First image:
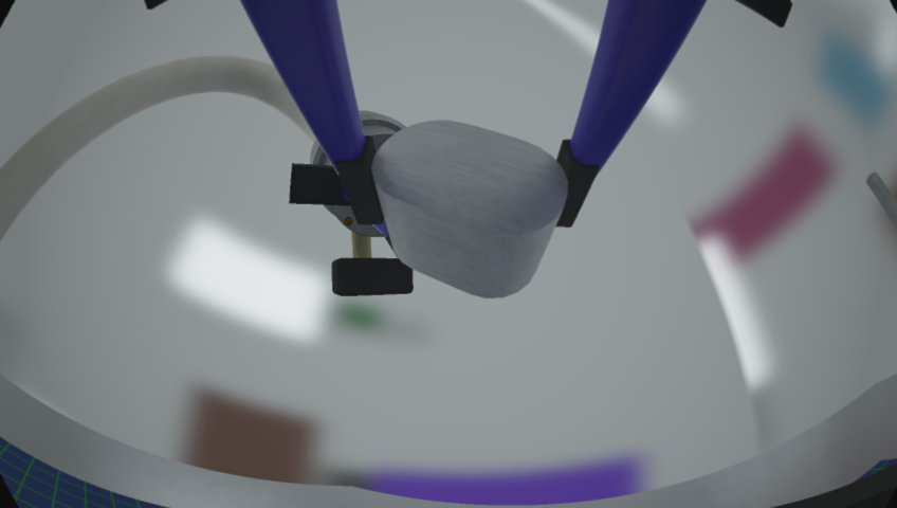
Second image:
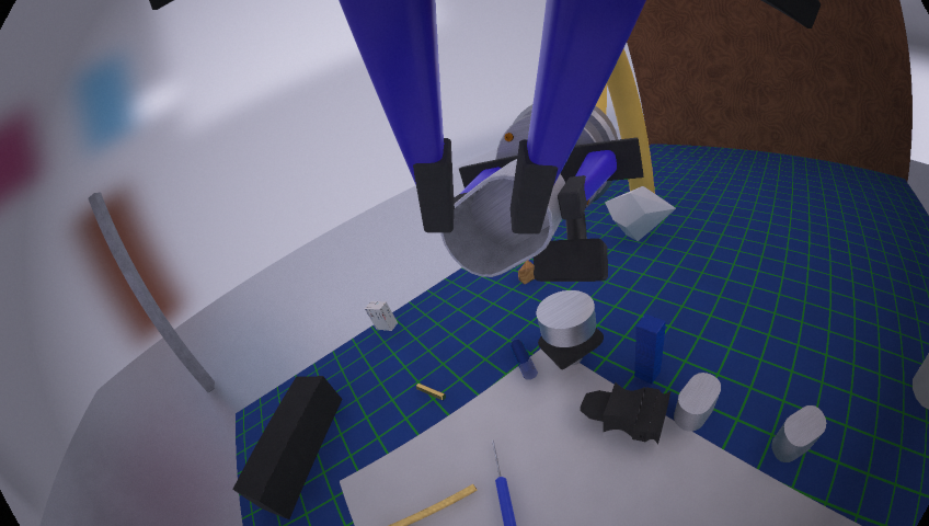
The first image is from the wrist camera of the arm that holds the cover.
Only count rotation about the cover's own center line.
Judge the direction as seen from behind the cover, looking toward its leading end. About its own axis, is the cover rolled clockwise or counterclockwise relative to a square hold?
Clockwise
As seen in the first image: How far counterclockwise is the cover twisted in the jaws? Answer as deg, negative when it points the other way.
-25
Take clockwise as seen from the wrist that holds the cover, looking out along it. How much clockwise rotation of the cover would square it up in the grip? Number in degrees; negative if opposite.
-25
